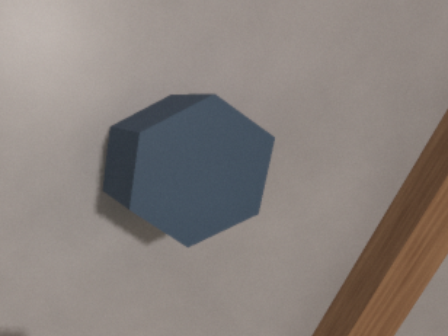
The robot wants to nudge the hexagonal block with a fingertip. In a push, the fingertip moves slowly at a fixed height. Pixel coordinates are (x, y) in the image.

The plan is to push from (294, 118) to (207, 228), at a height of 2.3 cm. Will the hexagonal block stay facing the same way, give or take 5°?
No.
